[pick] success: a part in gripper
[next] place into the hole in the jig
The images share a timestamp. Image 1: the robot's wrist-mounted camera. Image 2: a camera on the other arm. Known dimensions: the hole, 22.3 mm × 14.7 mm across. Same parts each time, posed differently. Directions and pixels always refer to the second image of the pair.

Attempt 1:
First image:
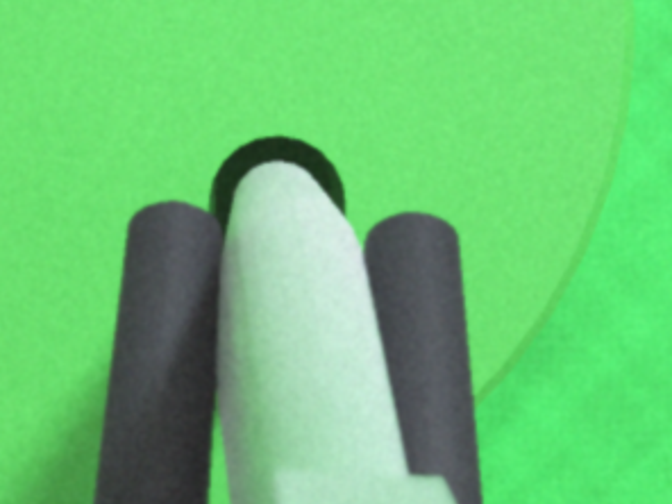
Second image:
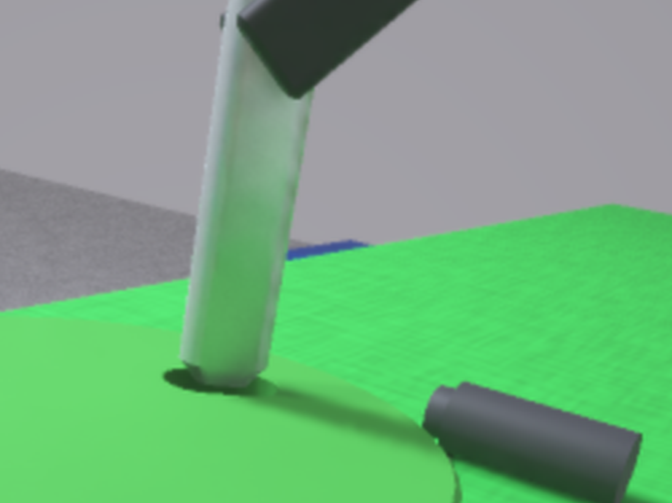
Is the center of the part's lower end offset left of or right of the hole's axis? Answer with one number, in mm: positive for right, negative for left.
0
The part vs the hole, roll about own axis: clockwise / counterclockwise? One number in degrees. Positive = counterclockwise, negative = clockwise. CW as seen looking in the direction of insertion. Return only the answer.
0
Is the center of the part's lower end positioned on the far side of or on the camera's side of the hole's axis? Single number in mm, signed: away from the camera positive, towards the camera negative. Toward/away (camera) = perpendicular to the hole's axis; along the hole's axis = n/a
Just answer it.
0
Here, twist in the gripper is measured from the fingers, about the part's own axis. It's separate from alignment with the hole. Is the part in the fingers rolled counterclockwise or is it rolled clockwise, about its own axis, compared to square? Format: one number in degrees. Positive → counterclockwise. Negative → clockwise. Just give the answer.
0
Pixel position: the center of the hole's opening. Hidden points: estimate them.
[220, 382]
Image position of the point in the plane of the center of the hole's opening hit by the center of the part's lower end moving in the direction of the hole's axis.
[220, 382]
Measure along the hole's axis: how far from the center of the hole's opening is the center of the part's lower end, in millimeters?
0 mm

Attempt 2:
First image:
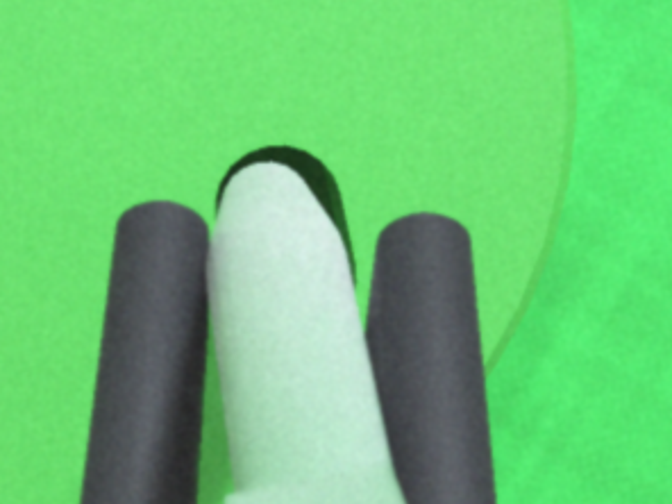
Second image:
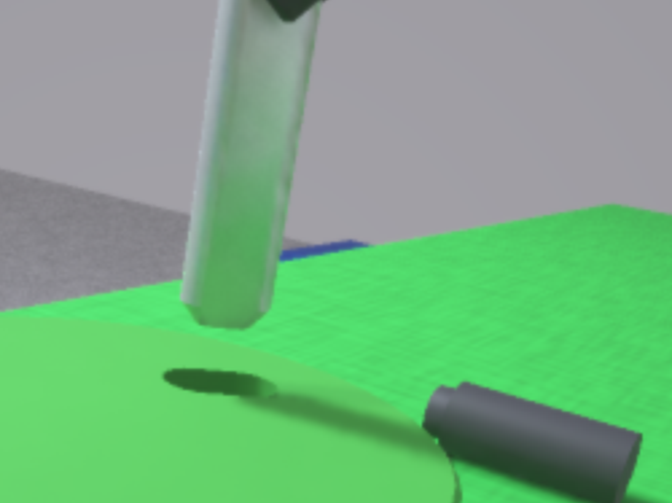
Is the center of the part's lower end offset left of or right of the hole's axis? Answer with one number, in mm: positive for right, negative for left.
-1
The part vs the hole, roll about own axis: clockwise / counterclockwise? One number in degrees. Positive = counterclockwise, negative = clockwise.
0
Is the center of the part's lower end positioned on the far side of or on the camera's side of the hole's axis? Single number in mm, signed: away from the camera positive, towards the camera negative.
-2
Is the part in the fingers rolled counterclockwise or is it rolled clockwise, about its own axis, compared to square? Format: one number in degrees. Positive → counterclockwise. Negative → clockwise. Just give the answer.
+14
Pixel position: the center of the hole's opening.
[220, 382]
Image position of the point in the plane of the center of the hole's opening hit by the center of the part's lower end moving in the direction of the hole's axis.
[213, 383]
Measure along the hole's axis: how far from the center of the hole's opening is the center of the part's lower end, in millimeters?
11 mm

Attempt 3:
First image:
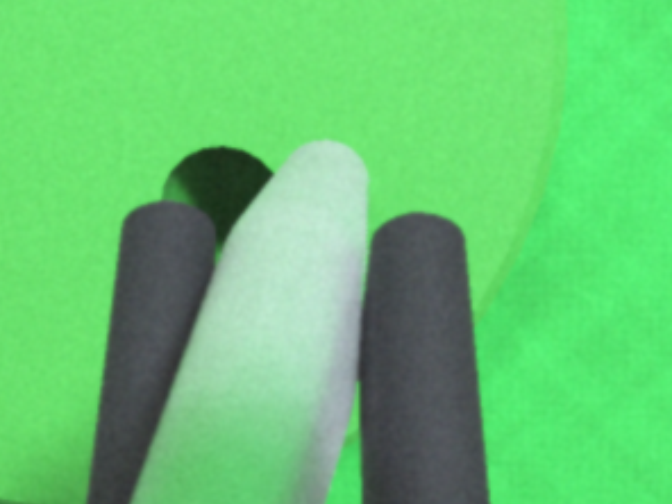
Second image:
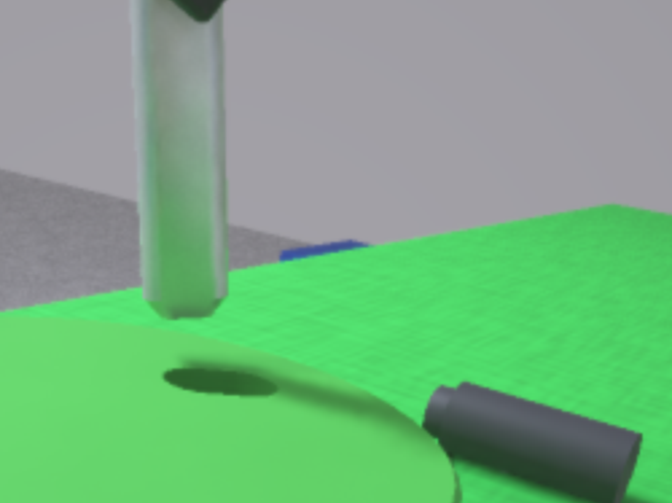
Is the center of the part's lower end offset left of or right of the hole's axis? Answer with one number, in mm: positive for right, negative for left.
-8
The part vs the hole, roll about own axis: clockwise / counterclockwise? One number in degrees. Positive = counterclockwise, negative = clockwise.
-1
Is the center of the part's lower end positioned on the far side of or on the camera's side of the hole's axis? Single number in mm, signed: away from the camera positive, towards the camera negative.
+11
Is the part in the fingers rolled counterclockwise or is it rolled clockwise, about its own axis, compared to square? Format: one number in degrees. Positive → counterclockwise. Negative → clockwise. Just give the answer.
0
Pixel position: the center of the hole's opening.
[220, 382]
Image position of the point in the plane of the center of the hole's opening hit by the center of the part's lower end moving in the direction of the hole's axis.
[180, 359]
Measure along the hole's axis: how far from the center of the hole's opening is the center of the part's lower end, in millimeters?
9 mm

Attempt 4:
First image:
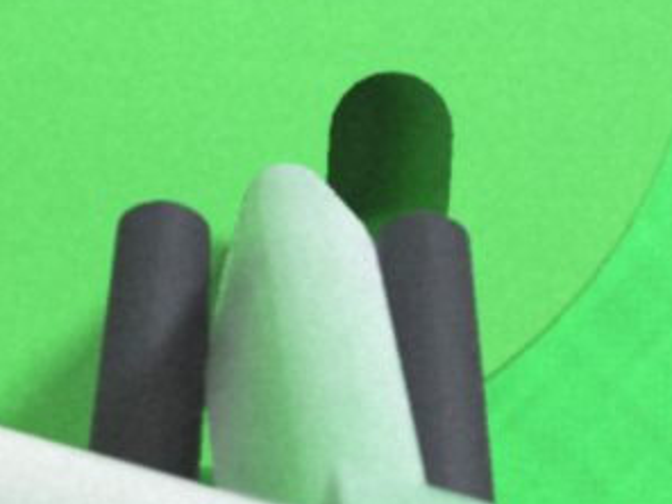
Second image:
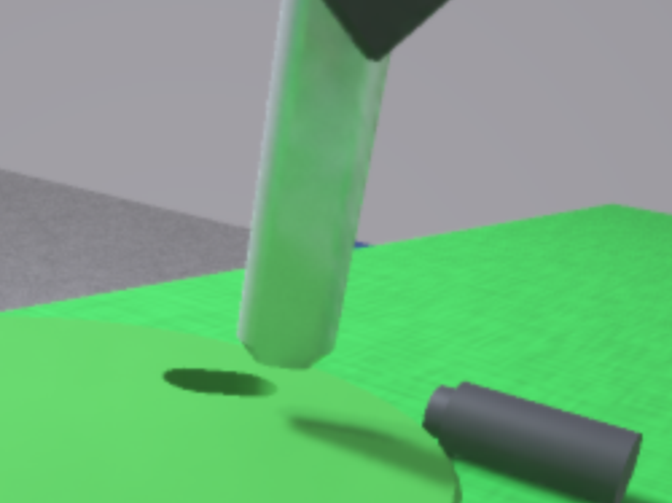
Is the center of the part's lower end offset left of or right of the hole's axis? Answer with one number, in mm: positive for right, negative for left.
+10
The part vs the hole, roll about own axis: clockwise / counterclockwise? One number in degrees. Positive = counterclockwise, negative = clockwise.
-13
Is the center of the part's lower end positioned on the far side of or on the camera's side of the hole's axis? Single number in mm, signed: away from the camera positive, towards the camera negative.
-12
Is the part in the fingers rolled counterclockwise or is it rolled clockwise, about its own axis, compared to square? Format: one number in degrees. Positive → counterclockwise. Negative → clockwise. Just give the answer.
-13
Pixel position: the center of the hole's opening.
[220, 382]
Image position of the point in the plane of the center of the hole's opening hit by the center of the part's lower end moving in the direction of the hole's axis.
[273, 412]
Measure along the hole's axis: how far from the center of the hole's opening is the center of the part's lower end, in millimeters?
10 mm
